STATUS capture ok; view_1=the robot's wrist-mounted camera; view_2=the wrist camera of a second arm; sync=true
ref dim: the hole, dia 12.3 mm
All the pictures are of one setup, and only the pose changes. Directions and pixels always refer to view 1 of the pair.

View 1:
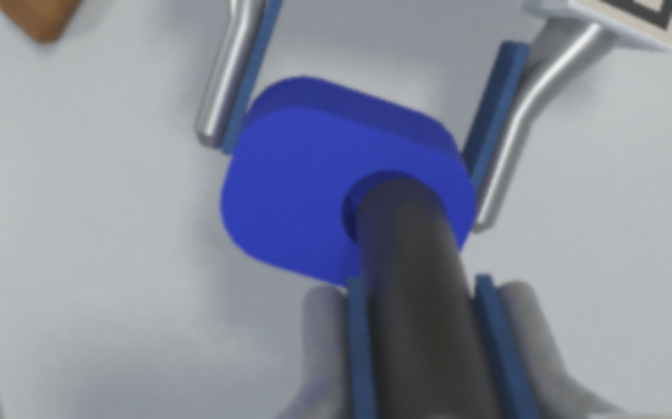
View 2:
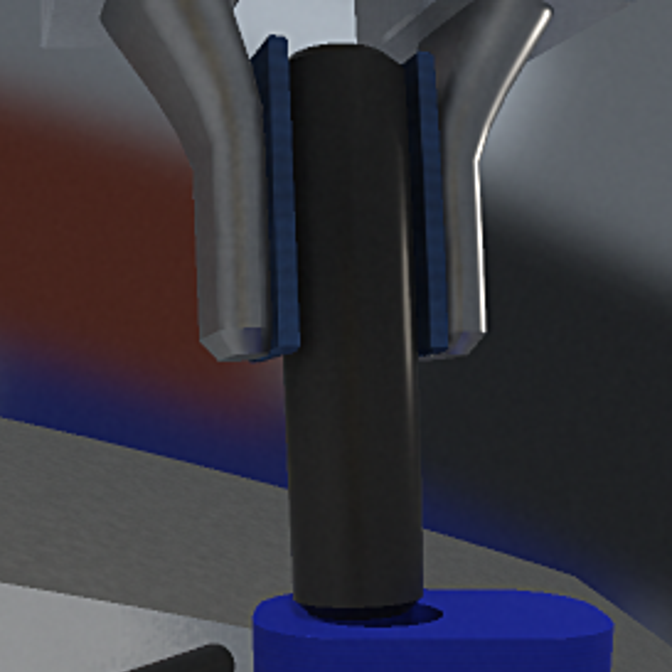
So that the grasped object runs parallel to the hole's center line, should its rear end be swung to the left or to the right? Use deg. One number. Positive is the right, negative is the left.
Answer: -0.9
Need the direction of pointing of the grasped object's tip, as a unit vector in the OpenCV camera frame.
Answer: [-0.01, -0.52, 0.85]

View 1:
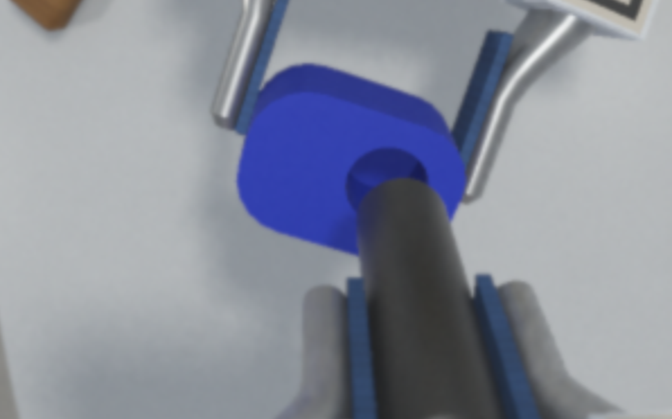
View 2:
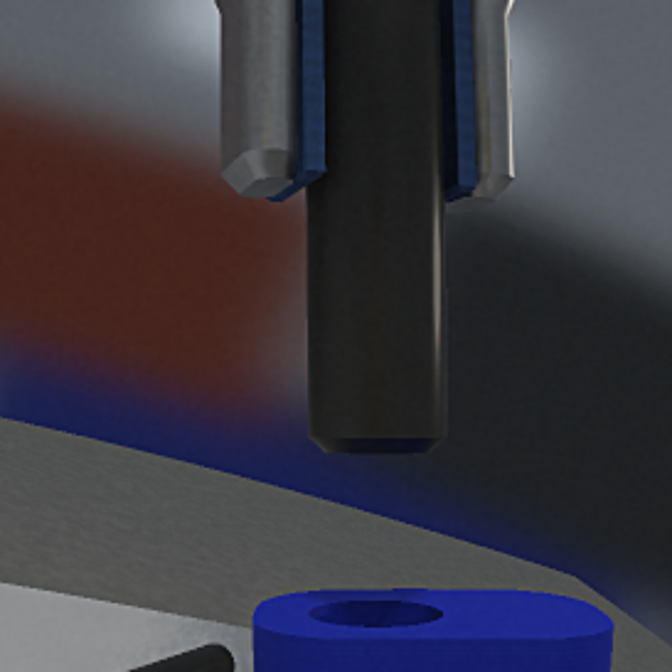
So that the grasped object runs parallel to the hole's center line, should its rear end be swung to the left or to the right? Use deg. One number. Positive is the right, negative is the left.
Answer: 0.0
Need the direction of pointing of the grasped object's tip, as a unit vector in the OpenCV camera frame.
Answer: [-0.01, -0.52, 0.85]

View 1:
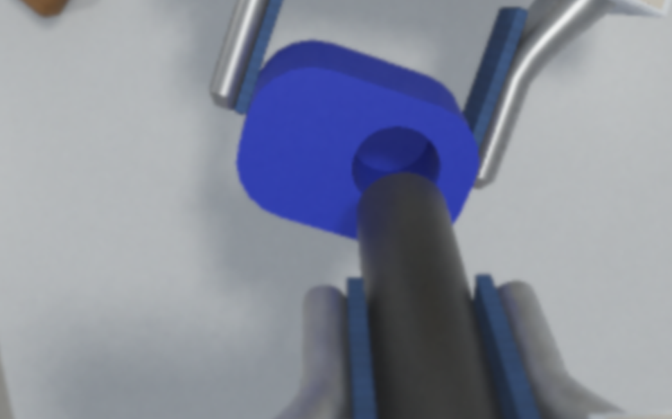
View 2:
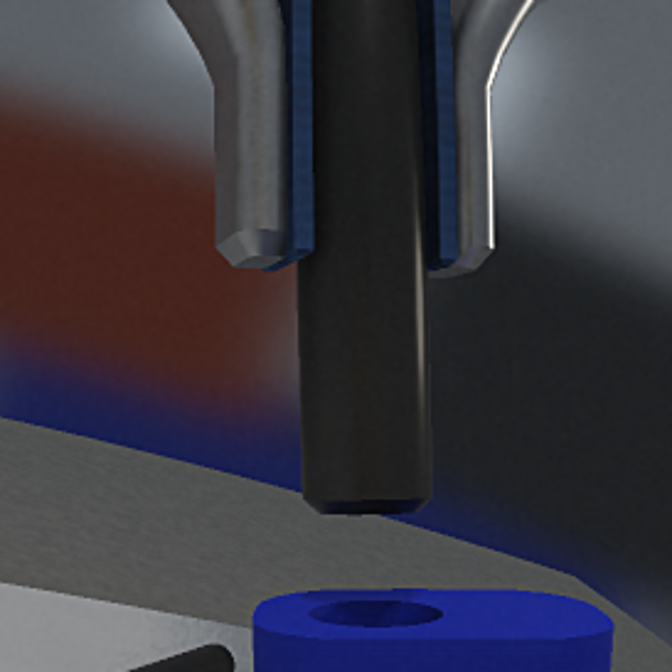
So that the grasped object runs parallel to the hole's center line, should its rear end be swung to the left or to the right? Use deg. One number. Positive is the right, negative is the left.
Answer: +0.5
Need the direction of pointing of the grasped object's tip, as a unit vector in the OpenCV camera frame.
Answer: [-0.02, -0.56, 0.83]
